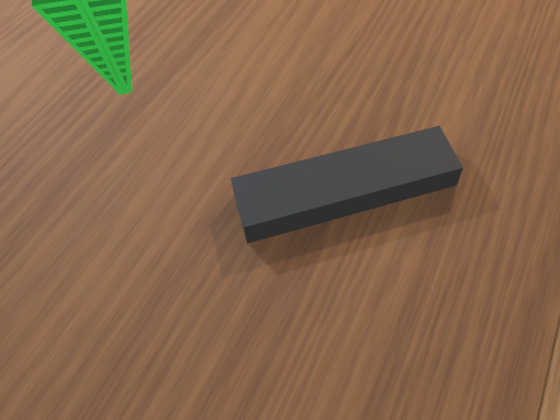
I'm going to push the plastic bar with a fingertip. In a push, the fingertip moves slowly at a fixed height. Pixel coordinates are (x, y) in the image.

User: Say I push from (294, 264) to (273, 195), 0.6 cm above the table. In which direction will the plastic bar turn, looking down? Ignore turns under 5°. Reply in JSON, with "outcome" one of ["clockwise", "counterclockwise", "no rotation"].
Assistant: {"outcome": "clockwise"}
